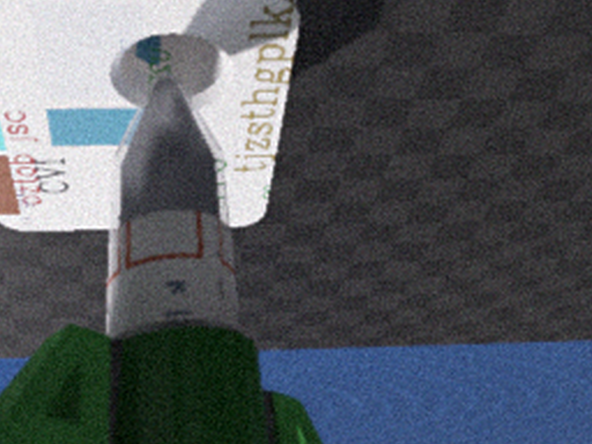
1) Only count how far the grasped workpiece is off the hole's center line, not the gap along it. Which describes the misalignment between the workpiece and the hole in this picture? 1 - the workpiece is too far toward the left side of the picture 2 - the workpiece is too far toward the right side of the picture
1

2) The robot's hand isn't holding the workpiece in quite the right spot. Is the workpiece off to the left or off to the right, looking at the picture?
It's off to the left.

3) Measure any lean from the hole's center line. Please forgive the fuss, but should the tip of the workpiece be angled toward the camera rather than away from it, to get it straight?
No

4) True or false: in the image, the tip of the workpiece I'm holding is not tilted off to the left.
False
